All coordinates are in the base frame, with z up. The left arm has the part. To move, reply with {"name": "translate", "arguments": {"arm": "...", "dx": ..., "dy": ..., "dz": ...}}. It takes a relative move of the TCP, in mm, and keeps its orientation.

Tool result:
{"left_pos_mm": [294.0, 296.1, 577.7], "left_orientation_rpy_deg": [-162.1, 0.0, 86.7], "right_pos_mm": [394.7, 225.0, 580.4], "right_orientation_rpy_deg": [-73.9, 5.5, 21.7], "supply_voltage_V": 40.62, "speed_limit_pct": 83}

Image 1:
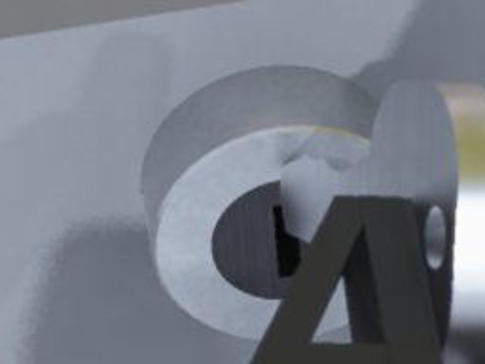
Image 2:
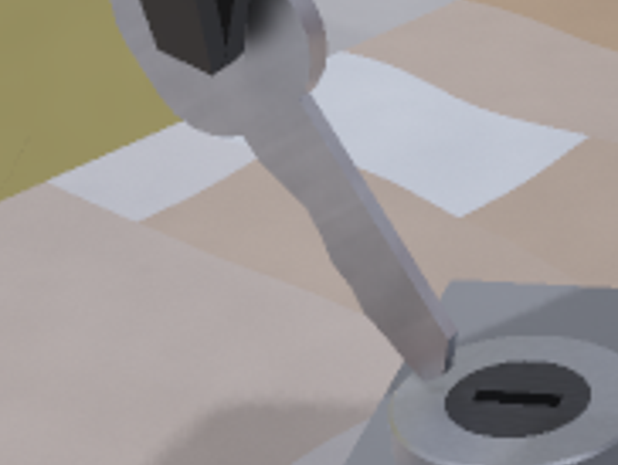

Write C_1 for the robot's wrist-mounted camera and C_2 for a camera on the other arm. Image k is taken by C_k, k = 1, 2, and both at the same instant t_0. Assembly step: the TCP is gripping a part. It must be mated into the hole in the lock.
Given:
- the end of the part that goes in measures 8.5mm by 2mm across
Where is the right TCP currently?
[394.7, 225.0, 580.4]

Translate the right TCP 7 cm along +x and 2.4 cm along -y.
{"name": "translate", "arguments": {"arm": "right", "dx": 70.0, "dy": -24.0, "dz": 0.0}}
